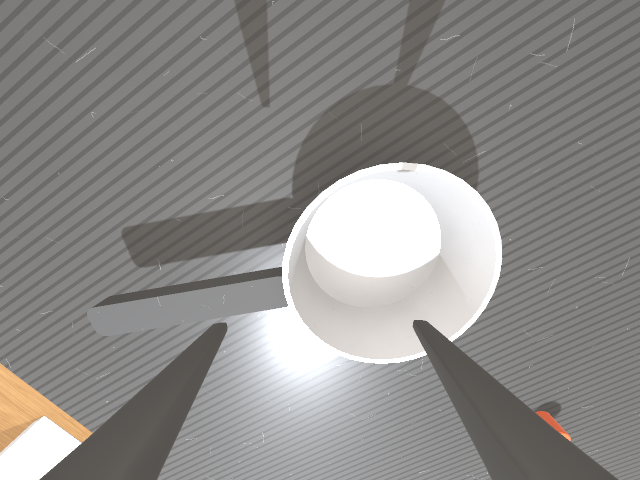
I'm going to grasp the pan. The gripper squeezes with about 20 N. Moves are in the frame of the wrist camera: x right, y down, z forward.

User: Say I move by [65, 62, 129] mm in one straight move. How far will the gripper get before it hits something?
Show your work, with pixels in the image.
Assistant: Path of the gripper's tip: [320, 325] to [390, 342]
Height above the table: 105 mm to 2 mm
After 81 mm, a finger hits the pan at [316, 336].
Answer: About 81 mm
